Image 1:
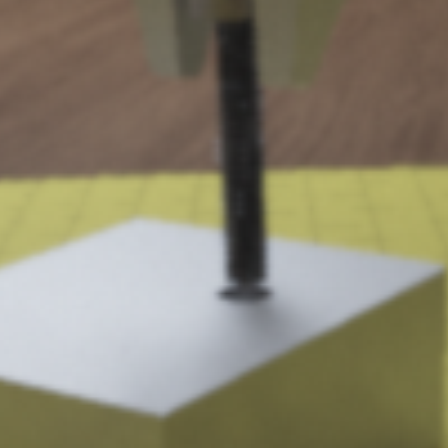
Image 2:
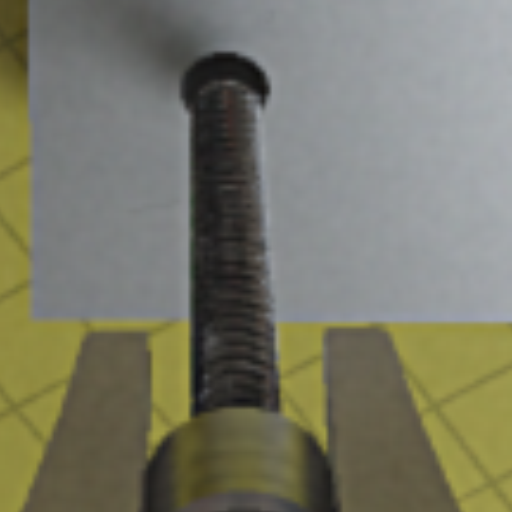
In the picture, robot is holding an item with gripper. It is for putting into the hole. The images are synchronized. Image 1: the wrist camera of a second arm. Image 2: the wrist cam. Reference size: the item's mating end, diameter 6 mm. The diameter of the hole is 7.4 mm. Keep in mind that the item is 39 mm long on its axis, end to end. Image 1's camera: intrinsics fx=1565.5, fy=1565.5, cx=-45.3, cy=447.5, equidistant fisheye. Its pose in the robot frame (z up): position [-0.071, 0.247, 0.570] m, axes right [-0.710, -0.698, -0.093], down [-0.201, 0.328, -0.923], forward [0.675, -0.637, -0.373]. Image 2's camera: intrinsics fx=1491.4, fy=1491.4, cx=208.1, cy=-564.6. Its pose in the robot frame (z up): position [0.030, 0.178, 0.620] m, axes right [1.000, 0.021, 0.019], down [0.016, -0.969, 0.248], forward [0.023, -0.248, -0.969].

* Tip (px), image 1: (246, 279)
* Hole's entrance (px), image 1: (244, 293)
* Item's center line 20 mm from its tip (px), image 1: (240, 120)
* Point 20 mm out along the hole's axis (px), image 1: (238, 134)
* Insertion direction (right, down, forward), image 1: [0.09, 0.92, 0.37]
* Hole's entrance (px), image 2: (224, 90)
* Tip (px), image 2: (225, 109)
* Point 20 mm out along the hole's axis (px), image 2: (233, 283)
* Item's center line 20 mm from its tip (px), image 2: (232, 308)
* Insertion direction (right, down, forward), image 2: [-0.02, -0.25, 0.97]
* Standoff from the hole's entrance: 1.6 mm
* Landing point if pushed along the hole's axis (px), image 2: (224, 95)
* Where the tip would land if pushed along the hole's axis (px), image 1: (247, 292)
